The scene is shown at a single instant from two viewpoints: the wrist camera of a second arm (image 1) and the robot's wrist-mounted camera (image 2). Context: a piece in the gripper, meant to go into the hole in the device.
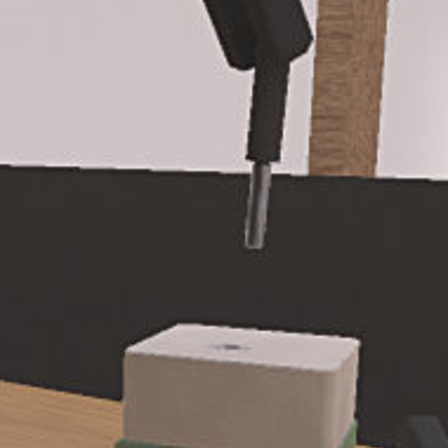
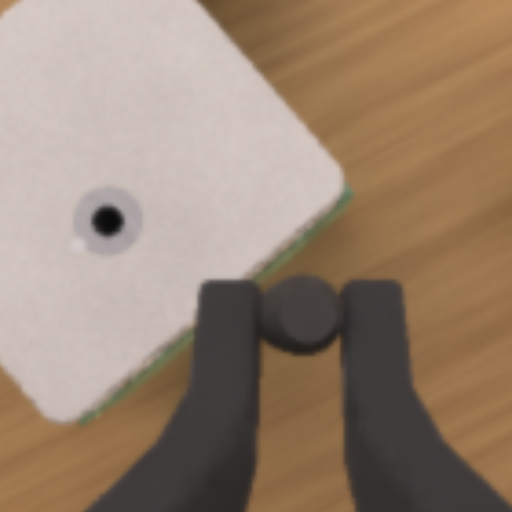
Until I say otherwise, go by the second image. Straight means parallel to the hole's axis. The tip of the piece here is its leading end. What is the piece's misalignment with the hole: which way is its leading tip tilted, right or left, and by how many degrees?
Left, 3 degrees
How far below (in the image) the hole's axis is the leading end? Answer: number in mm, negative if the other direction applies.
11.9
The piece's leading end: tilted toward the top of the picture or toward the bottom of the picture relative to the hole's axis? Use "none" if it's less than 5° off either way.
none
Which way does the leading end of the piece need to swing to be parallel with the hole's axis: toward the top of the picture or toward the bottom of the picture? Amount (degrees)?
Up, 1°
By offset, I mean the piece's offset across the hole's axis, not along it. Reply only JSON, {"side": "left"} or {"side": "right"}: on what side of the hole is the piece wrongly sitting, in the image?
{"side": "right"}
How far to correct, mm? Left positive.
22.5 mm
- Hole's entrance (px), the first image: (232, 347)
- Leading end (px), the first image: (253, 247)
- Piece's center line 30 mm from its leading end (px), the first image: (268, 103)
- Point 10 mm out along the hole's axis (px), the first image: (233, 306)
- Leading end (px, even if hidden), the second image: (280, 317)
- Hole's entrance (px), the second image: (107, 221)
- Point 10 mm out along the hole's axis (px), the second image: (98, 218)
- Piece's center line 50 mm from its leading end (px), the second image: (306, 315)
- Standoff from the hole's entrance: 26.3 mm
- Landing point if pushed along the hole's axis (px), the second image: (282, 313)
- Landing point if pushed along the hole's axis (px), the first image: (247, 368)
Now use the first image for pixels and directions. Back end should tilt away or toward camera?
away
